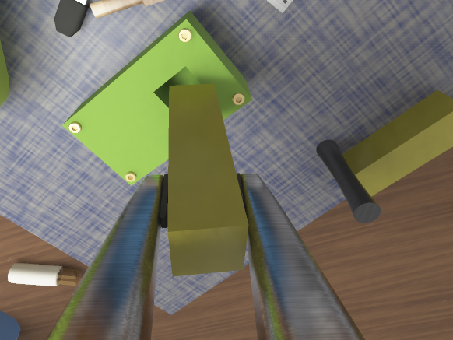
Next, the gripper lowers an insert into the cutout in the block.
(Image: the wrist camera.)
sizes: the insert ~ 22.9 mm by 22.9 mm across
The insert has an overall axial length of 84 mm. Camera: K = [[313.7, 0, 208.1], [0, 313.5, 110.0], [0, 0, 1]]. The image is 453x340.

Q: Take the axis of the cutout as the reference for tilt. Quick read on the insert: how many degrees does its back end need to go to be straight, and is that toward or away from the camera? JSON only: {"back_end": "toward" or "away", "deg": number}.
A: {"back_end": "toward", "deg": 6.9}
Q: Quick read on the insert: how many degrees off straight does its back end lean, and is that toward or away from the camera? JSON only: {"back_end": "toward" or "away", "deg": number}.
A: {"back_end": "away", "deg": 6.9}
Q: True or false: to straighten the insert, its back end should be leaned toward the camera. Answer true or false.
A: true
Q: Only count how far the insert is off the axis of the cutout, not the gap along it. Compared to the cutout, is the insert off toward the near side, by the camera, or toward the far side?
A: Toward the far side, 1.0 mm.
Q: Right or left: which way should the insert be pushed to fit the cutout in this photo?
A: It should be pushed to the left.
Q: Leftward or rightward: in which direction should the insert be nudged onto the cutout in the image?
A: Leftward
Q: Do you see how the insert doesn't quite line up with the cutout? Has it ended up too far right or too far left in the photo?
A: It's ended up too far right.
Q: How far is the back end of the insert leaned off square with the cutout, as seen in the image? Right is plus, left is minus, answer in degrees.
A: 7.0°
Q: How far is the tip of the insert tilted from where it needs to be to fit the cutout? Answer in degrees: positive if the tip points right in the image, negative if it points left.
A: -7.0°
